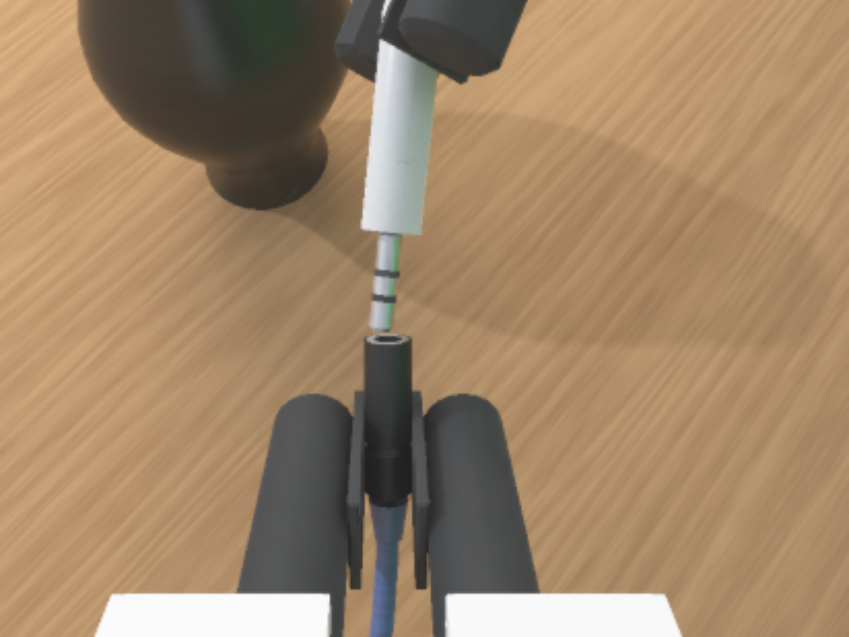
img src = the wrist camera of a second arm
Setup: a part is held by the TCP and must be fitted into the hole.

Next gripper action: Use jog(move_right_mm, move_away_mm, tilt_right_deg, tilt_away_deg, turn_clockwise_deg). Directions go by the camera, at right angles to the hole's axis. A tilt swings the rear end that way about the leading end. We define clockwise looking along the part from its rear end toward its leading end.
jog(0.9, 0.3, -6, -5, 0)
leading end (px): (381, 330)
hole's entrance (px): (387, 339)
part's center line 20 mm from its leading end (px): (395, 188)
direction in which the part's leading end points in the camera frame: [-0.10, 0.99, 0.08]
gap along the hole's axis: 1.4 mm
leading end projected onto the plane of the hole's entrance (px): (381, 339)
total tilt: 8 degrees
